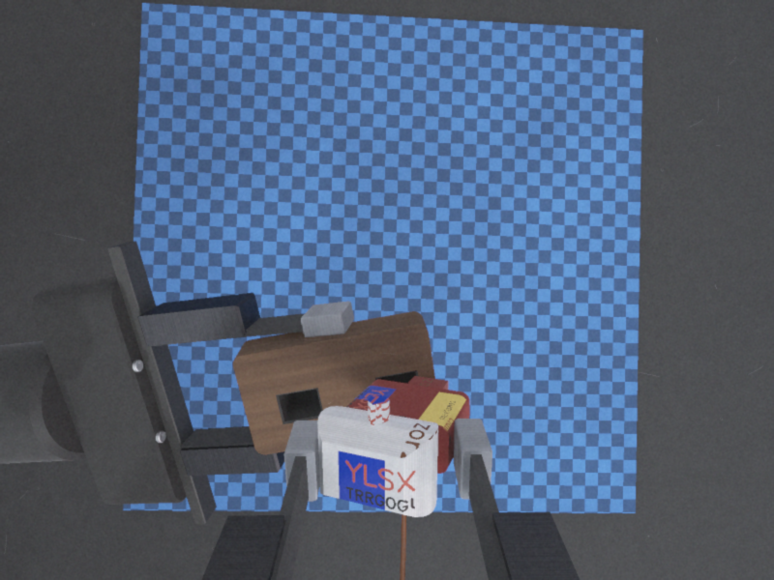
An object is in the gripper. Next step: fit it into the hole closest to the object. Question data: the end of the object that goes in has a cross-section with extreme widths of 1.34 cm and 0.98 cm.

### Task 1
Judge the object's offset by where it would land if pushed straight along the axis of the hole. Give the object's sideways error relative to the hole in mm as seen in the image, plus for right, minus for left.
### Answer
+12.2 mm

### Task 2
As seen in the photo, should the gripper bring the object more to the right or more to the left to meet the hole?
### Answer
It should bring it more to the left.

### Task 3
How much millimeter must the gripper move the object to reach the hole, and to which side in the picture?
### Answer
12.2 mm to the left

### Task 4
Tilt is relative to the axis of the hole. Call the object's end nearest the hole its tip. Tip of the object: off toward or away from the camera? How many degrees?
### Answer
Away, 9°

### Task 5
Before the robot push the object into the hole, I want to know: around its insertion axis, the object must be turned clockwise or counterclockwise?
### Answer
Counterclockwise

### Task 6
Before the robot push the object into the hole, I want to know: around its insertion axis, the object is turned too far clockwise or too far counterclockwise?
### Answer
Too far clockwise

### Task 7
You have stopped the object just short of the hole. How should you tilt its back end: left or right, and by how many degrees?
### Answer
Right, 23°

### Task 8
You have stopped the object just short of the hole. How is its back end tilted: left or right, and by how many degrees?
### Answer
Left, 23°

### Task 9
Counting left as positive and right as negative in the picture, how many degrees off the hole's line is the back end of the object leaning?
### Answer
23°
